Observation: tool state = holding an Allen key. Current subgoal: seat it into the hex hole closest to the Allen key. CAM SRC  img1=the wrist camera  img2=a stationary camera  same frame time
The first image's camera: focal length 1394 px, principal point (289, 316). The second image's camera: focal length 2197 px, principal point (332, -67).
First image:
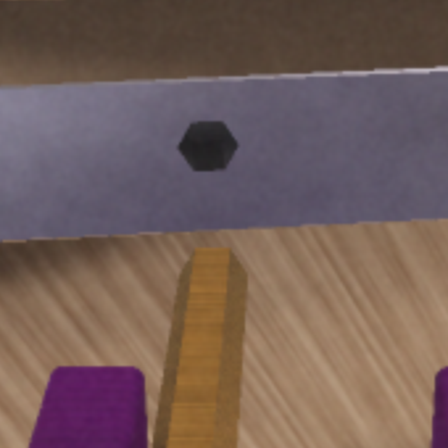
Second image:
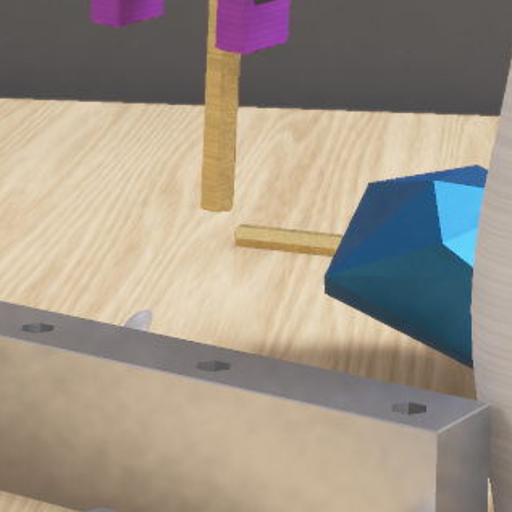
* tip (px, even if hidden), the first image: (213, 272)
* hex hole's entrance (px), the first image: (208, 146)
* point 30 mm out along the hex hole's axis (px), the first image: (214, 255)
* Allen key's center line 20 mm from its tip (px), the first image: (203, 362)
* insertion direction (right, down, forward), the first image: [-0.07, -0.51, 0.86]
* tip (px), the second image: (216, 207)
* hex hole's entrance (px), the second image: (213, 366)
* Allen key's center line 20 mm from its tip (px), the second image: (221, 115)
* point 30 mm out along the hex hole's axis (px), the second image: (215, 226)
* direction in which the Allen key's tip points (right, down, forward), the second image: [-0.05, 0.98, 0.19]
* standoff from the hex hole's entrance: 34.1 mm
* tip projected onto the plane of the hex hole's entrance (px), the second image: (214, 366)
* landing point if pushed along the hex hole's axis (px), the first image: (206, 146)
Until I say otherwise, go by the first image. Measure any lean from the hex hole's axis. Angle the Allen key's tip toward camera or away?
toward
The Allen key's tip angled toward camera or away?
away
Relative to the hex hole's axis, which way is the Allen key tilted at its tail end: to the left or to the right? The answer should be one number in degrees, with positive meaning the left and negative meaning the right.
4
